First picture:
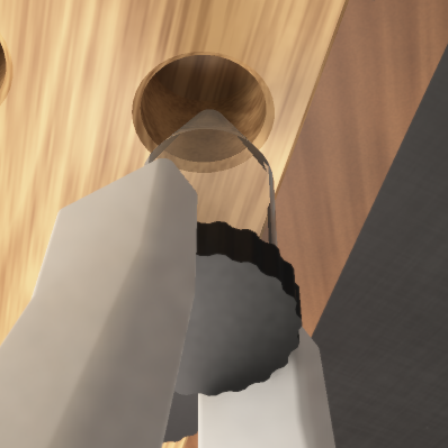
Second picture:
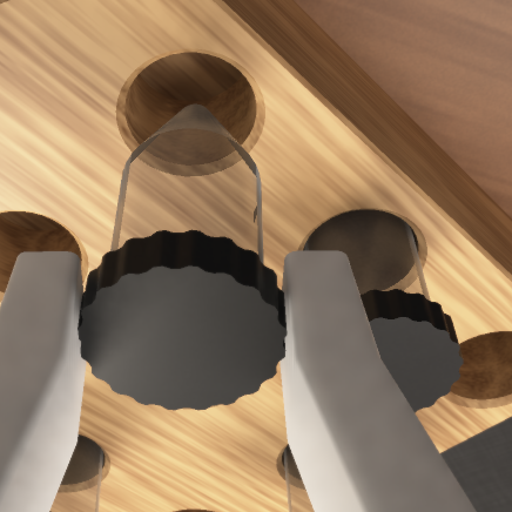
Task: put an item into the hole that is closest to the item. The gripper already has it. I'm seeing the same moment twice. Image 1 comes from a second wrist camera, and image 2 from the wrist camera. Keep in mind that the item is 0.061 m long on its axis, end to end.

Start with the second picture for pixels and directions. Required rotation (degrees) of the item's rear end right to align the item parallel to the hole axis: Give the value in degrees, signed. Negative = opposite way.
2

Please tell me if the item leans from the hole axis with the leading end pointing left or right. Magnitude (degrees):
Right, 2 degrees

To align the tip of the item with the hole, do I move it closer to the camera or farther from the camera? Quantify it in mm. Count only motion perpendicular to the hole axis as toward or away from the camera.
Farther, 1.1 mm

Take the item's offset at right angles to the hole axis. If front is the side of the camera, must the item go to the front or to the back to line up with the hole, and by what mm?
To the back, 1.1 mm.

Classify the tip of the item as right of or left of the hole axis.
Right
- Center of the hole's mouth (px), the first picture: [203, 115]
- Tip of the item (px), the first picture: [209, 122]
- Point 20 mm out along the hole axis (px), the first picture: [202, 172]
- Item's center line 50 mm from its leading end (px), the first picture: [202, 282]
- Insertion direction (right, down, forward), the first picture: [0.01, -0.68, 0.73]
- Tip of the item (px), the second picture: [195, 117]
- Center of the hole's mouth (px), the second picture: [190, 116]
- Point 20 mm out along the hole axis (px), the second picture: [190, 175]
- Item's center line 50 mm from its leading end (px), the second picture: [184, 292]
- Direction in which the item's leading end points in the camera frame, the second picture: [0.04, -0.68, 0.73]
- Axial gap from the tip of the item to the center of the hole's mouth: 2.2 mm
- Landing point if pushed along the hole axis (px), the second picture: [195, 111]
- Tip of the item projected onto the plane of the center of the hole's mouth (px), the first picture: [209, 116]

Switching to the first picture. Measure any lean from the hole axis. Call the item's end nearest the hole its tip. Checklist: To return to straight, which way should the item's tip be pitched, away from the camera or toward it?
The tip should be pitched 2° toward the camera.

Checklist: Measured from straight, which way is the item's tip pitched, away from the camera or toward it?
The tip is pitched 2° away from the camera.
